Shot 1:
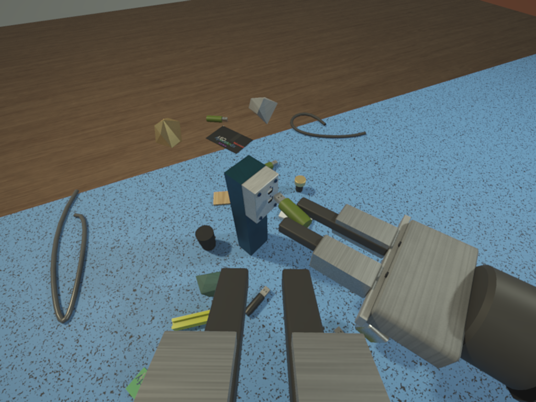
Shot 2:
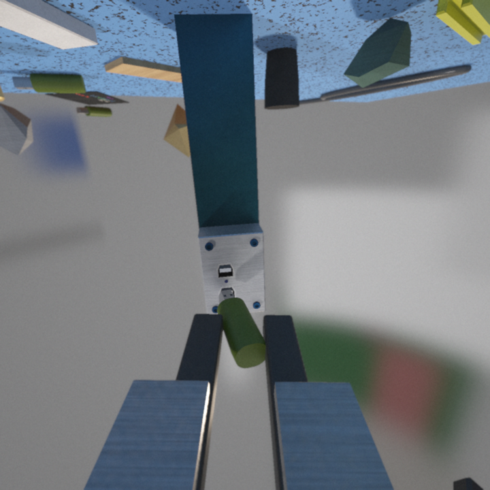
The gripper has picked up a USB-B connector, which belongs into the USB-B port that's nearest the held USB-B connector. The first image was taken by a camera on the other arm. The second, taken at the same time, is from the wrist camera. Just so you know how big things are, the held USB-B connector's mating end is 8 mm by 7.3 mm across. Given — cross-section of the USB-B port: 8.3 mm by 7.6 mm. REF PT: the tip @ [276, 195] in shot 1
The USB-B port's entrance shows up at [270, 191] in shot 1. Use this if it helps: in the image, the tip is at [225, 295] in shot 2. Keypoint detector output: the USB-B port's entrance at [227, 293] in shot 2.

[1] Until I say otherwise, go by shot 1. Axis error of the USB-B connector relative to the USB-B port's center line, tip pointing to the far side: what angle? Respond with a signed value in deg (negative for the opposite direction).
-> 7
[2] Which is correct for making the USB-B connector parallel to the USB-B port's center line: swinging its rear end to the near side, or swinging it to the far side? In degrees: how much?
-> Far side, 7°
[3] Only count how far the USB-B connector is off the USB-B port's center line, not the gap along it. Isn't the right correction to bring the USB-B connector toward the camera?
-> Yes
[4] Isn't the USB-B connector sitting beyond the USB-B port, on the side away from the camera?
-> Yes
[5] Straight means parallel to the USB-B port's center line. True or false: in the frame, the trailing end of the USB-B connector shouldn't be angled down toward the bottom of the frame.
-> True
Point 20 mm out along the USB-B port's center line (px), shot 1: [285, 201]
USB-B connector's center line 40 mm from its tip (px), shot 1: [302, 220]
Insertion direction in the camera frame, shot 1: [-0.75, -0.52, 0.42]
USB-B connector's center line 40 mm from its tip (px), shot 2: [247, 345]
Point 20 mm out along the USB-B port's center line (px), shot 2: [229, 313]
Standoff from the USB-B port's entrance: 7 mm
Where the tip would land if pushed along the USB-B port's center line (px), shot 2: [225, 289]
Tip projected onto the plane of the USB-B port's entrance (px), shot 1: [271, 192]
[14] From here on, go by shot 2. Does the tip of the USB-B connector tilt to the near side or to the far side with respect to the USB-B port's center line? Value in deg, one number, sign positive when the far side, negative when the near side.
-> -1
